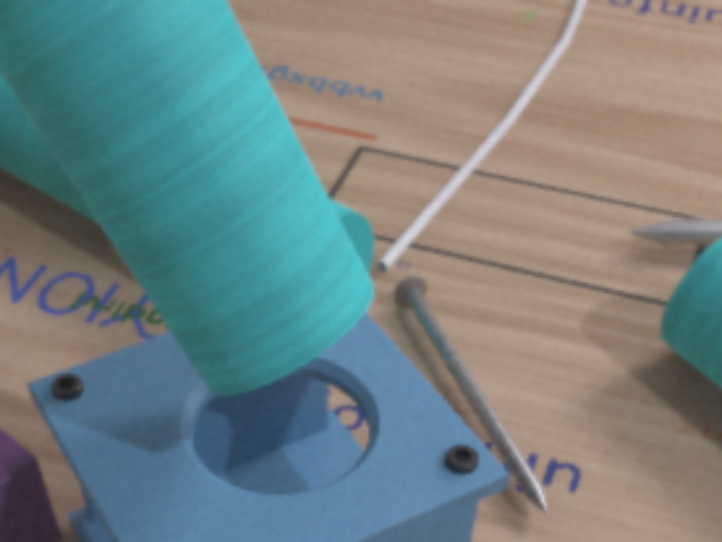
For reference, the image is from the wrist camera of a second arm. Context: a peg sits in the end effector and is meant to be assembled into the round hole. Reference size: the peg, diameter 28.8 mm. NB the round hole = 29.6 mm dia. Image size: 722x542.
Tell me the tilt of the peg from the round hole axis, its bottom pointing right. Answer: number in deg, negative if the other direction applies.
28
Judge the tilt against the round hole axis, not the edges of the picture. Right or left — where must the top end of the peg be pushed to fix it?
It must be pushed to the right.
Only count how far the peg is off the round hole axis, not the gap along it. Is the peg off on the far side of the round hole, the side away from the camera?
No
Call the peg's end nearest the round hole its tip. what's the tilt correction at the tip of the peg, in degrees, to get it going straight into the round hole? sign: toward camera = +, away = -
-20°
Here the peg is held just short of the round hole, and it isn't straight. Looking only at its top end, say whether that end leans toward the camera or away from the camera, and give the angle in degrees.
Away from the camera, 20°
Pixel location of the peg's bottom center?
(288, 334)
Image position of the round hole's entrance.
(279, 420)
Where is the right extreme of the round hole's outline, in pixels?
(369, 416)
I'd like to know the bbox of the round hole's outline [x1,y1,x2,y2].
[189, 359, 369, 487]
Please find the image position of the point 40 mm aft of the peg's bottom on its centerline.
(133, 70)
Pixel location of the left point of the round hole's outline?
(189, 423)
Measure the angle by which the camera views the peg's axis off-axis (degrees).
72 deg
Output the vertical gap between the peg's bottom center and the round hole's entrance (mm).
18.4 mm
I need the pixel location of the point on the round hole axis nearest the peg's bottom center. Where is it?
(275, 330)
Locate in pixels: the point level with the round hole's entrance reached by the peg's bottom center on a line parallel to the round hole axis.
(291, 424)
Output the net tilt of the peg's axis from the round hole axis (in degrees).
34 deg
